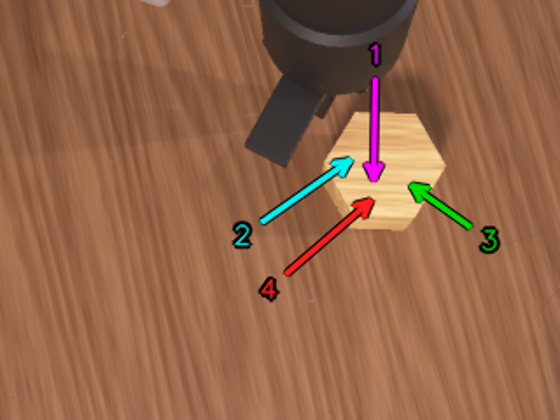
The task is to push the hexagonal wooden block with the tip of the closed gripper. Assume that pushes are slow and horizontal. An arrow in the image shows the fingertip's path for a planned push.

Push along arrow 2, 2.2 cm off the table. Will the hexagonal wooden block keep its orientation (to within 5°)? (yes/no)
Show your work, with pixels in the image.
The push goes from (262, 221) to (349, 161).
In the image, it goes mostly right.
The center of mass is at (380, 173).
The push's line passes above the center of mass.
Pushing right, above the center of mass, turns it clockwise.
Answer: no
